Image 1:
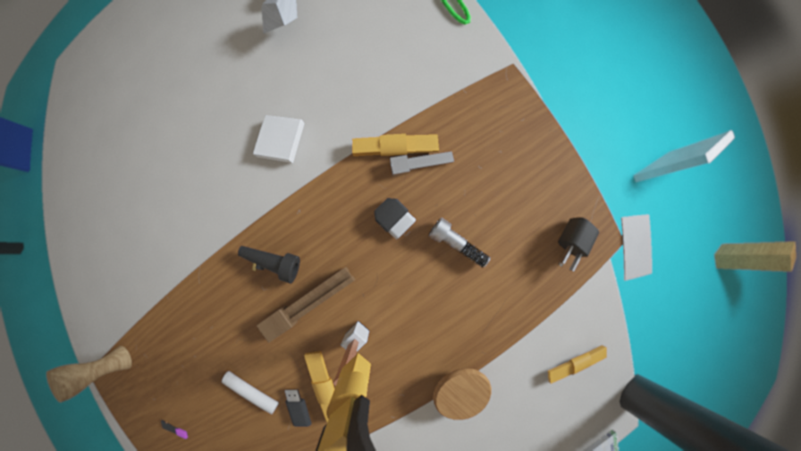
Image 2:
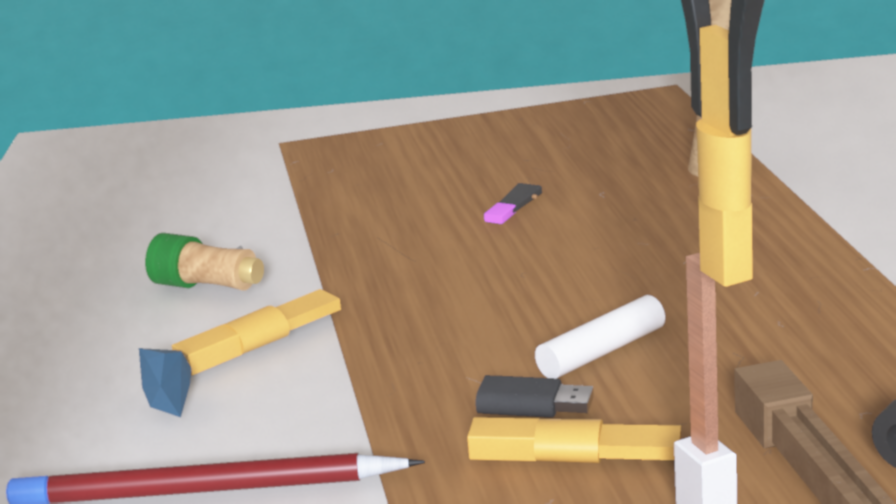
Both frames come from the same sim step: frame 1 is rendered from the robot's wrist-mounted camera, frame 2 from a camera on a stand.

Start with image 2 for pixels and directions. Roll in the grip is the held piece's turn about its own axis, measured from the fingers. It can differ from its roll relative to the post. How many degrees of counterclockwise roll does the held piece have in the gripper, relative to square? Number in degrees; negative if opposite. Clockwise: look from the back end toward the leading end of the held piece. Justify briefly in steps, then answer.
Across its leading end, its midline runs from [711, 279] to [740, 271]
Square in the fingers, that would run from [711, 279] to [740, 271]
So it's rolled about 0°
Answer: 0

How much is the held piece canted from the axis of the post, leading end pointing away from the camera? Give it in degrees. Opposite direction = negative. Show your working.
Leading end at [726, 275]
50 mm back along its center line: [723, 106]
If it were straight, that would be at [723, 106]
The difference has a component of 0.0 px towards the camera
At about 1.26 px/mm, that's 0.0 / 1.26 = 0.0 mm
Its back end leans asin(0.0 / 50) = 0° that way
Answer: 0

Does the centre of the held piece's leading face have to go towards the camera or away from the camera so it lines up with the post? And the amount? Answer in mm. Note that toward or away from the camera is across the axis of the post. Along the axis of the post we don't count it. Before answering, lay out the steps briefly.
Image 2: leading end at [726, 275], post at [700, 259]
Image 1: leading end at [356, 366], post at [340, 381]
Let g be the gap along the axis, d the offset away from image 2's camera, and s the offset to the right in image 2
s ≈ 7.2 mm
In image 2 it looks -4.5 mm out along the axis: 0.91 g + 0.42 d = -4.5
In image 1 it looks 5.2 mm across the axis (right is positive): -0.83 d - 0.55 s = 5.2
Solving: g = 0.1 mm, d = -11.0 mm
Answer: 11.0 mm away

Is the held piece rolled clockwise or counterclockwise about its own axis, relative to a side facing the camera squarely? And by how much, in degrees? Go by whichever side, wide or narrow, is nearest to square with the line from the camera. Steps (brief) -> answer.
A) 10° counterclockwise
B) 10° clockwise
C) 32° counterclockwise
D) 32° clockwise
Across its leading end, its midline runs from [711, 279] to [740, 271]
Square to the camera, that would run from [709, 275] to [743, 274]
So it's rolled about 32° counterclockwise
Answer: C
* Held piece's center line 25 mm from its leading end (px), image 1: [350, 387]
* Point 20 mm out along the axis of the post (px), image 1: [334, 399]
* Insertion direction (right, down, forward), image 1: [-0.04, 0.05, 1.00]
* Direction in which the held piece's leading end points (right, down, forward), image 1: [-0.04, 0.05, 1.00]
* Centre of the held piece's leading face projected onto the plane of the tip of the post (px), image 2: [726, 275]
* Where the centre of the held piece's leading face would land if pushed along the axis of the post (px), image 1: [356, 366]

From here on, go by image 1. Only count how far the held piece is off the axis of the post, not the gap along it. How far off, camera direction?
11.9 mm too close to the camera.
